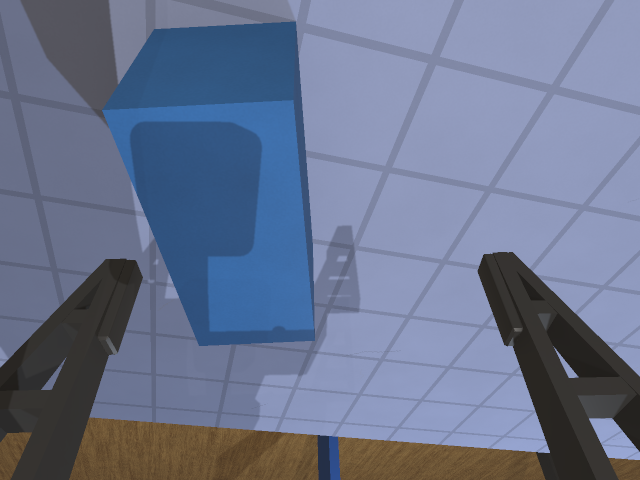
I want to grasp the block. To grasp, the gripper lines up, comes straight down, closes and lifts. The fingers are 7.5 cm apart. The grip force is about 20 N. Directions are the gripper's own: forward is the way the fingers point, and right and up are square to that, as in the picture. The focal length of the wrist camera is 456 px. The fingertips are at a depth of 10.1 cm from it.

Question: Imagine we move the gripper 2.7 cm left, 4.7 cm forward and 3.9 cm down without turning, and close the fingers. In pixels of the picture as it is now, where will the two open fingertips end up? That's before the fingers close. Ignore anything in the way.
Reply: (125, 244) and (339, 240)

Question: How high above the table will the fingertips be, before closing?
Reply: 5.1 cm

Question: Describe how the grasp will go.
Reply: It's held firmly, and lifts cleanly.

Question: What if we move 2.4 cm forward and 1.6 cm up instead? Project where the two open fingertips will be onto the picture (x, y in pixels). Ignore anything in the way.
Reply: (147, 145) and (468, 141)

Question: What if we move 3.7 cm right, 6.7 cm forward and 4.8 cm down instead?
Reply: (309, 222) and (496, 219)
